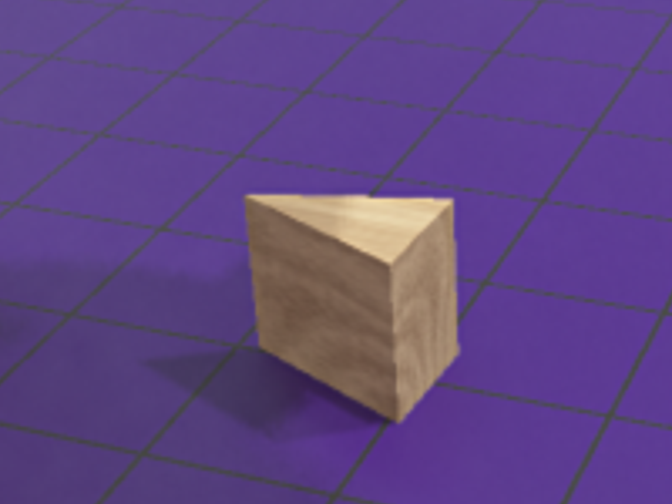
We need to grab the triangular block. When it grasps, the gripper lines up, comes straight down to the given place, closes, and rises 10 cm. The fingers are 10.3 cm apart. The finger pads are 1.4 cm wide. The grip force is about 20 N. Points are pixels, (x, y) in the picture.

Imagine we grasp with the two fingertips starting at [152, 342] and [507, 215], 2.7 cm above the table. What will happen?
It's held firmly, and lifts cleanly.
